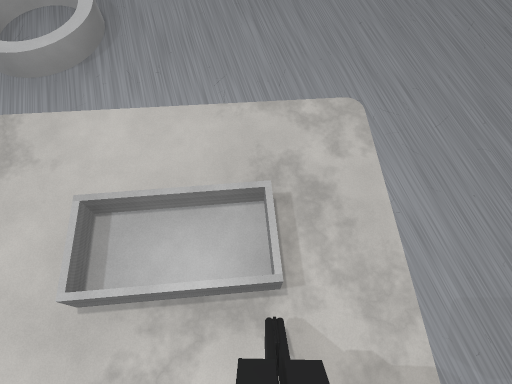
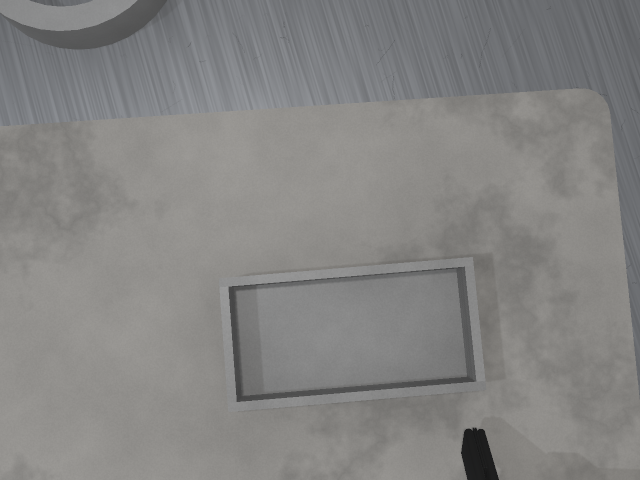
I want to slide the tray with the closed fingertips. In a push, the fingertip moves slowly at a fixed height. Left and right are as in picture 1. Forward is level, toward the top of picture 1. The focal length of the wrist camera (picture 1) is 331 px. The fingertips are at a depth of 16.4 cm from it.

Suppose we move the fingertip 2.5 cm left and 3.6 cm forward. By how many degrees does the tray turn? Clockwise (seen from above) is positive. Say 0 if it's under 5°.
-15

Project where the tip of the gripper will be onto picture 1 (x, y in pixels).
(227, 260)

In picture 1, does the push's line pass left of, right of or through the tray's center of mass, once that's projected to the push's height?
Right of it
